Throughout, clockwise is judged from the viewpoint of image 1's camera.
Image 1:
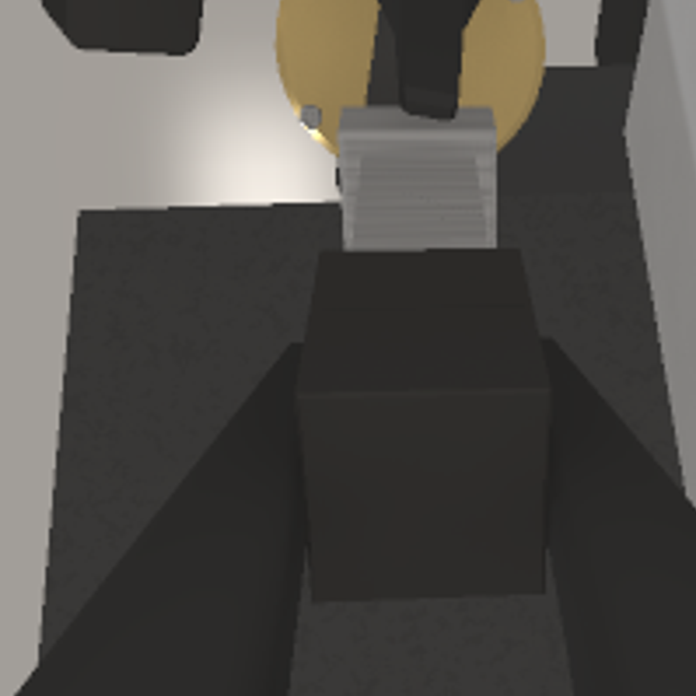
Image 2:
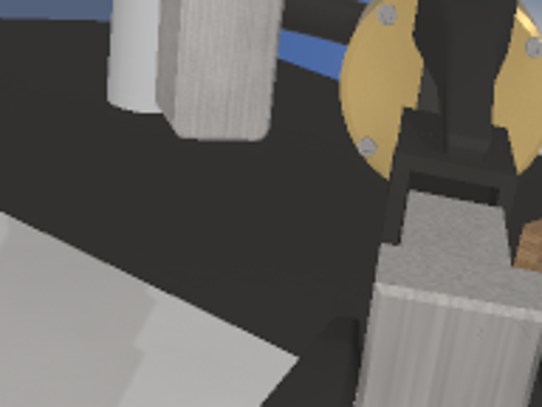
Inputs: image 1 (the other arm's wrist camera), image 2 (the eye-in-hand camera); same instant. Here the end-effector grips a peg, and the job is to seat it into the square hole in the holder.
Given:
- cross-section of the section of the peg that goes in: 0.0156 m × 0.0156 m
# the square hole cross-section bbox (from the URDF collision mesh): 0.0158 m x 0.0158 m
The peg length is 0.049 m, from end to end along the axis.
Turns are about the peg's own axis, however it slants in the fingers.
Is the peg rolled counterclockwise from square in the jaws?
yes
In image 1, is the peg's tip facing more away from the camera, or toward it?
toward
